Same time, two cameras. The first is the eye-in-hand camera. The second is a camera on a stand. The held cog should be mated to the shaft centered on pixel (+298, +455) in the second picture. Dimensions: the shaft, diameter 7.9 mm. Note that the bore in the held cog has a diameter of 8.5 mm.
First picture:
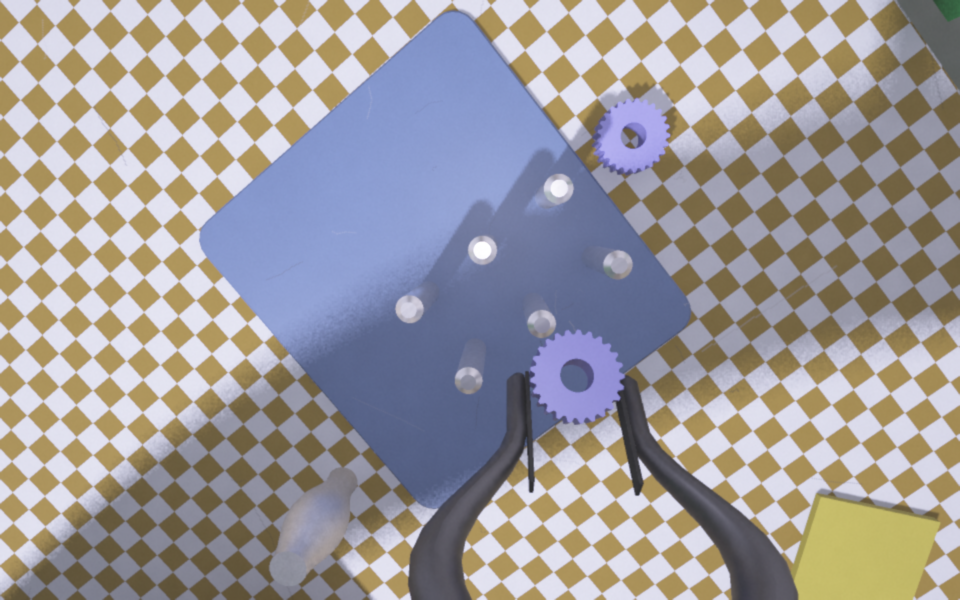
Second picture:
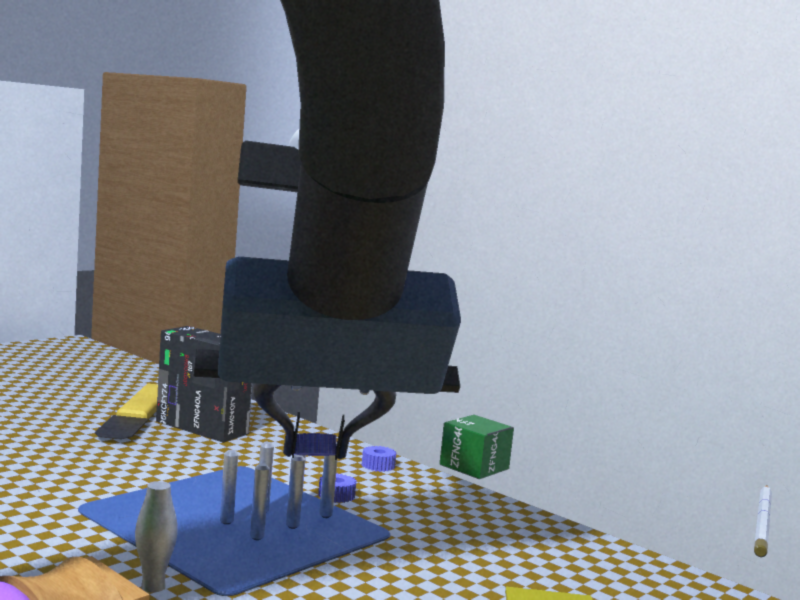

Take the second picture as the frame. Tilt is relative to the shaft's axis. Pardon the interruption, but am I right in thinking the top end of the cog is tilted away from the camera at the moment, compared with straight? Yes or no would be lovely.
Yes
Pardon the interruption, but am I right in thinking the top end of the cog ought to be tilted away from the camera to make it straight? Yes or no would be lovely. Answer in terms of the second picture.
No
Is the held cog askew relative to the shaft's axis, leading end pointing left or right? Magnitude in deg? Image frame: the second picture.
Right, 3°
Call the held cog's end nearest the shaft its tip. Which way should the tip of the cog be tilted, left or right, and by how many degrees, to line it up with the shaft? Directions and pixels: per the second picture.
Left, 3 degrees
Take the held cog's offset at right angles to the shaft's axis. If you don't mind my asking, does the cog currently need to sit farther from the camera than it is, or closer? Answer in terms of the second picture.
farther
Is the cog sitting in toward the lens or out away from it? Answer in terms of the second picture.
in
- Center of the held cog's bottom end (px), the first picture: [571, 380]
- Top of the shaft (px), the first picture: [542, 325]
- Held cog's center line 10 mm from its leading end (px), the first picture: [576, 375]
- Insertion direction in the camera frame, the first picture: [0.04, -0.14, 0.99]
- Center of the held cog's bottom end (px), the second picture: [314, 454]
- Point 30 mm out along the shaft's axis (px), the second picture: [302, 404]
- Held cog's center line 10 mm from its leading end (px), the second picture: [315, 436]
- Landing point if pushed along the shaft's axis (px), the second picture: [314, 464]
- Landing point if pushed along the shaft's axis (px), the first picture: [569, 374]
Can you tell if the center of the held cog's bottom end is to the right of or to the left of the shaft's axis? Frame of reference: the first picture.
Right
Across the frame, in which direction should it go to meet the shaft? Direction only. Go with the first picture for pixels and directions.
left
